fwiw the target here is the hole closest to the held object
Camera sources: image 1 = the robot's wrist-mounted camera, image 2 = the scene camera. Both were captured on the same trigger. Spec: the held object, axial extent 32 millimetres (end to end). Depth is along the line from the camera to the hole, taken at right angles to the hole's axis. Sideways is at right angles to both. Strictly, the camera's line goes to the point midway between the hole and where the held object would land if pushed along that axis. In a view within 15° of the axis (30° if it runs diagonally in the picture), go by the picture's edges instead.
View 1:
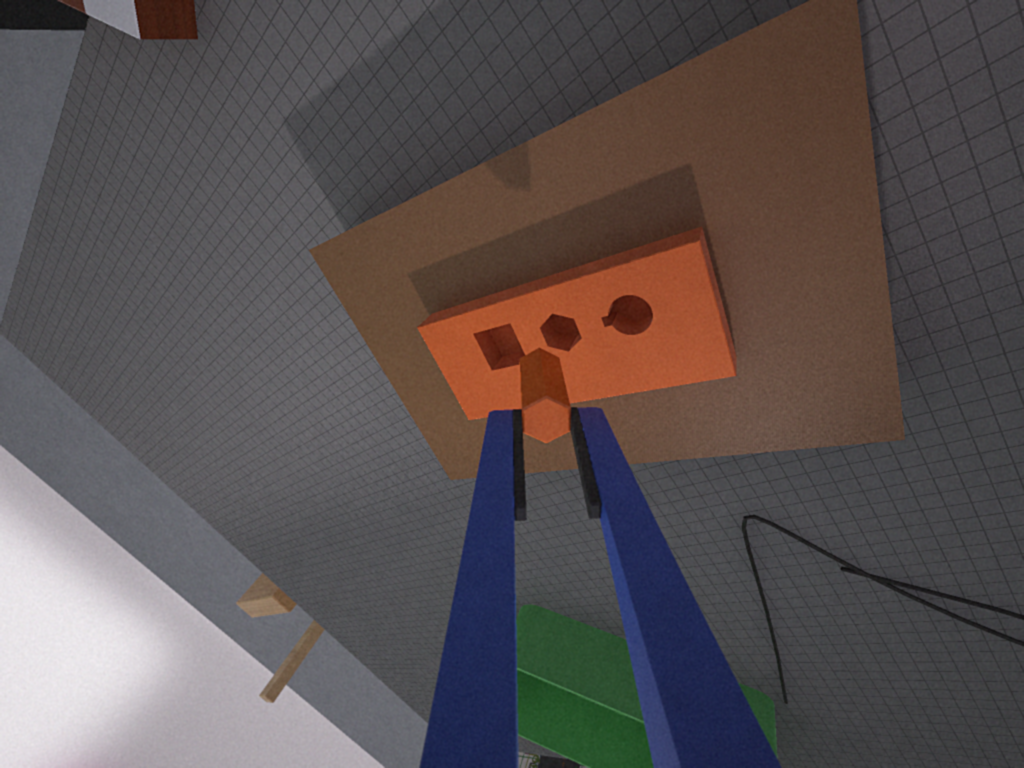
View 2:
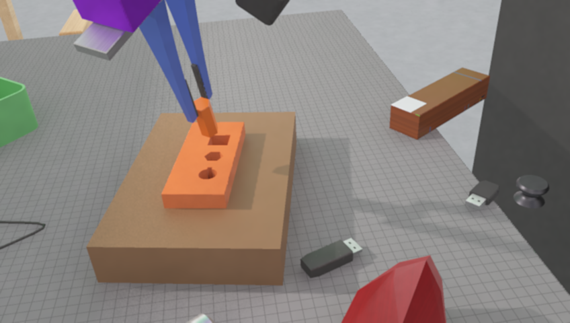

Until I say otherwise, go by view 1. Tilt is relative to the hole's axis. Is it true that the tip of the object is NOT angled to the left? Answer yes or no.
no
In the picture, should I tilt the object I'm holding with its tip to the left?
No
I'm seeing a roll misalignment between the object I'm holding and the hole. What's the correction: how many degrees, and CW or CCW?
23° CCW
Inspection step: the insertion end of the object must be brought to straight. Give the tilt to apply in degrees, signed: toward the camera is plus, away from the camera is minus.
17°
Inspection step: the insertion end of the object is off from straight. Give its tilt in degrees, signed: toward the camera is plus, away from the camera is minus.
-17°
